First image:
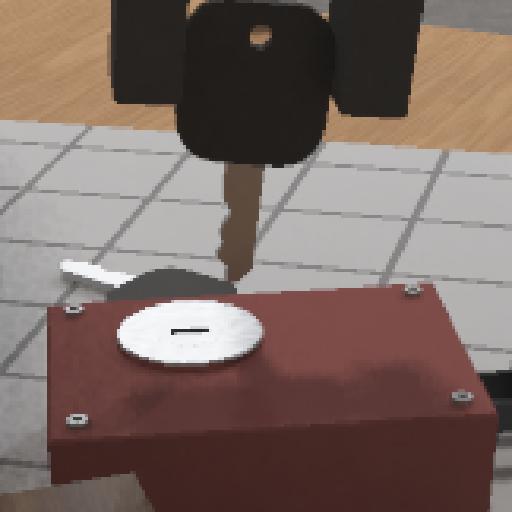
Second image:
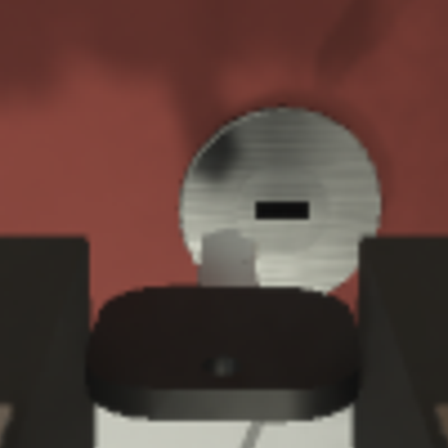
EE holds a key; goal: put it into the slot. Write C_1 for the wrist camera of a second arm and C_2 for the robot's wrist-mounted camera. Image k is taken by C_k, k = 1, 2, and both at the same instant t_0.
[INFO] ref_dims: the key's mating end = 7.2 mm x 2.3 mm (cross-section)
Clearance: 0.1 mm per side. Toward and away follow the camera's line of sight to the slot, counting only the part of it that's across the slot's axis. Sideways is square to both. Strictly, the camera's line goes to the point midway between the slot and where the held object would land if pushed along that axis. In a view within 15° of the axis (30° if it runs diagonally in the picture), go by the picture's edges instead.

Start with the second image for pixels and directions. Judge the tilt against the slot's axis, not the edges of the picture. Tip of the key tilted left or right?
Right

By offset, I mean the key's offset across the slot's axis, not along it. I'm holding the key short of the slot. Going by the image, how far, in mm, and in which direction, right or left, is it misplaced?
7.7 mm, left
